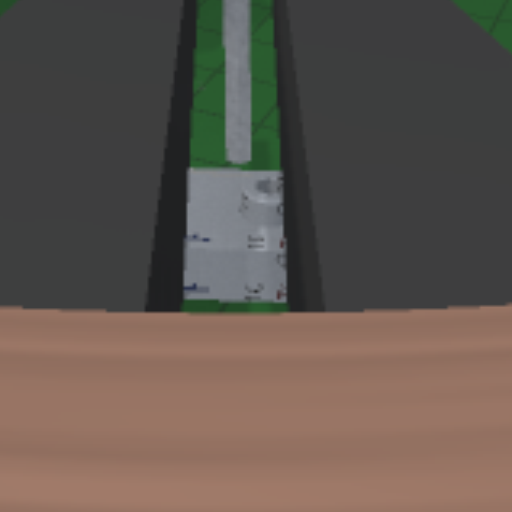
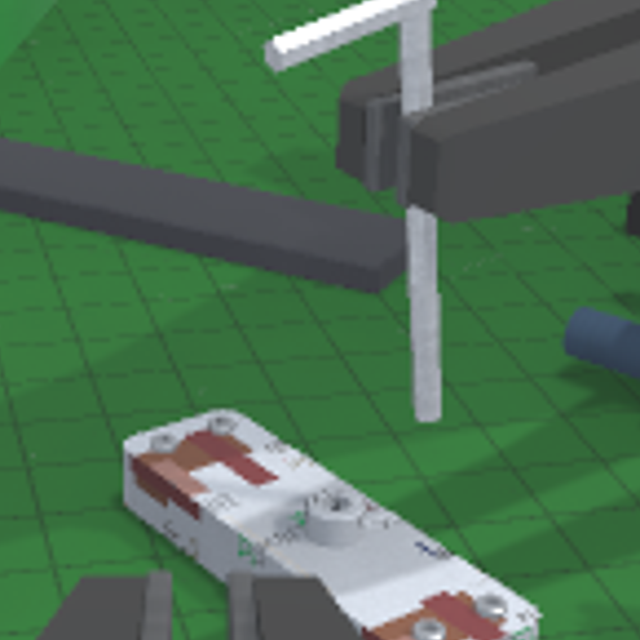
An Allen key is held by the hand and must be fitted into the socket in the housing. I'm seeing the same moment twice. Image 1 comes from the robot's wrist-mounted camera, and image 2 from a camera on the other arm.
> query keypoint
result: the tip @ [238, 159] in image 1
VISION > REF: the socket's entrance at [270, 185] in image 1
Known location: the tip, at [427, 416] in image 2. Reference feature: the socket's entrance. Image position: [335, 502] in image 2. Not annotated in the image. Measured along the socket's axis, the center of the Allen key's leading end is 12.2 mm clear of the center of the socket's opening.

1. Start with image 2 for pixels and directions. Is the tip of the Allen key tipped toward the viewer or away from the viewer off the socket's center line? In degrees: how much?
8 degrees away
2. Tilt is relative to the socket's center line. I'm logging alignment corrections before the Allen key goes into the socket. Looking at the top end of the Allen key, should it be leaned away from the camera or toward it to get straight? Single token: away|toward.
away
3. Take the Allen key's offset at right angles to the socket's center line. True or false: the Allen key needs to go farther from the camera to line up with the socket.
False
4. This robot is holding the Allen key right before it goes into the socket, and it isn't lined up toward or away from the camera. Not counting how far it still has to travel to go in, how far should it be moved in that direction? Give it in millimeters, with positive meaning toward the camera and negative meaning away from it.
+4.0 mm
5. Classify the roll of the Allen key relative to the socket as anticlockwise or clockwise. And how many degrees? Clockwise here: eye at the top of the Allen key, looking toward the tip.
Hard to tell from this view: probably between 15 degrees clockwise and 21 degrees anticlockwise. A closer look or another angle would help.
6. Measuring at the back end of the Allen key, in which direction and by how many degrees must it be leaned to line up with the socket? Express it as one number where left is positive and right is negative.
-6°
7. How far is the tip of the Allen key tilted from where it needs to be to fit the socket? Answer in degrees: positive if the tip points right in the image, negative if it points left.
+6°
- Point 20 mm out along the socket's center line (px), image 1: [275, 71]
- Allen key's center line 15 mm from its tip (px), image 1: [237, 58]
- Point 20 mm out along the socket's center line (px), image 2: [342, 371]
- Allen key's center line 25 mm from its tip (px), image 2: [422, 256]
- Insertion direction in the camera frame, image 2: [-0.01, 0.88, 0.47]
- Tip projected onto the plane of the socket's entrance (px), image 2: [421, 494]
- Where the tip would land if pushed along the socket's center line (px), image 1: [236, 229]
